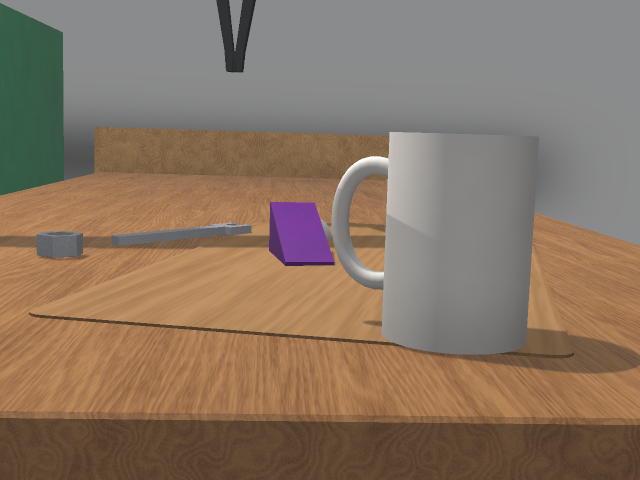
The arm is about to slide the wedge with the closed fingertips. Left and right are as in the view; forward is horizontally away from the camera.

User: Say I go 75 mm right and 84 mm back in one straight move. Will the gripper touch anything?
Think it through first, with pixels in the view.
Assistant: Path of the gripper's tip: (234, 71) to (311, 67)
Height above the table: 160 mm to 160 mm
Nothing is in the way.
Answer: No
